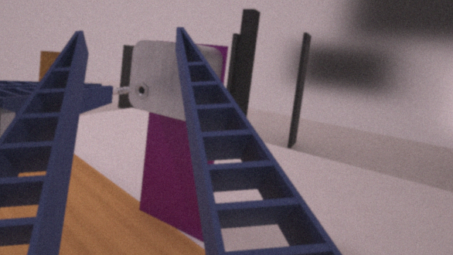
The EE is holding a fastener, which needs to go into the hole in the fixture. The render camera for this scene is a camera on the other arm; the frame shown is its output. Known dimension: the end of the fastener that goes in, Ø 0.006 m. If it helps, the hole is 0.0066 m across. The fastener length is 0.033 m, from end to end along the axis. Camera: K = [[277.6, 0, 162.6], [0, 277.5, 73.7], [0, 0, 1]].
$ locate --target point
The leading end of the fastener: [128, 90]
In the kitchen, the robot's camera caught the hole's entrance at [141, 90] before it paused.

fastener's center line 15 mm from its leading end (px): [116, 91]
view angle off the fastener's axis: 41°
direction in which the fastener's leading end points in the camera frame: [0.55, -0.01, 0.84]
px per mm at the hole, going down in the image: 1.1
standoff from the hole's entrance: 18 mm
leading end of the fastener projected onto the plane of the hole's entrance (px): [141, 88]

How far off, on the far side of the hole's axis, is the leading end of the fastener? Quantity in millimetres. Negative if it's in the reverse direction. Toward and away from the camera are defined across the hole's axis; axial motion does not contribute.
-1

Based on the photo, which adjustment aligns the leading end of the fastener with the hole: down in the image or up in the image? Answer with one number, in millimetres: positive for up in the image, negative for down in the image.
-1

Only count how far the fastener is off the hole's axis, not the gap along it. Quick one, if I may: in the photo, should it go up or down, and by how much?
Down, 1 mm
